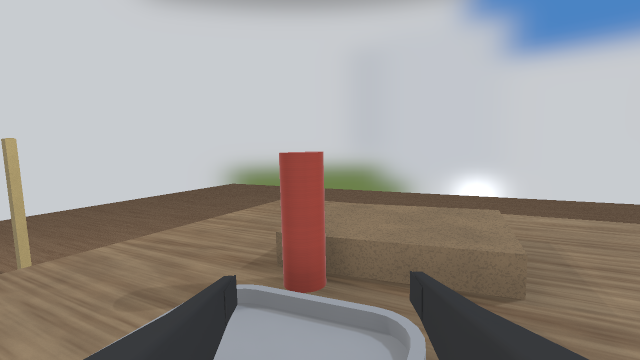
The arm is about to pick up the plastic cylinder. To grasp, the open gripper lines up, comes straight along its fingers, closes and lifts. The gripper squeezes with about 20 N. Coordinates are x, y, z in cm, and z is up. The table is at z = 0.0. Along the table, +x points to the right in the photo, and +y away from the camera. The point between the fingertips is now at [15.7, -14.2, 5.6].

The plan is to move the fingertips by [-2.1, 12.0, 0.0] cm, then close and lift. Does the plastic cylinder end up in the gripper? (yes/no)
no

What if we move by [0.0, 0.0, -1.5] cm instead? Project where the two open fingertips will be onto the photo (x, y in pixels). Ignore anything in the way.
[238, 322] and [409, 318]

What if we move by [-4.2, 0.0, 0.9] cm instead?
[138, 272] and [311, 268]

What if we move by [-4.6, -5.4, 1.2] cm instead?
[9, 338] and [290, 332]

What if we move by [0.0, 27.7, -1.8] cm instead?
[292, 207] and [350, 206]

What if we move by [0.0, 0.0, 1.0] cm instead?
[235, 266] and [409, 262]

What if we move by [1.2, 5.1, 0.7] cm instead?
[278, 238] and [406, 235]
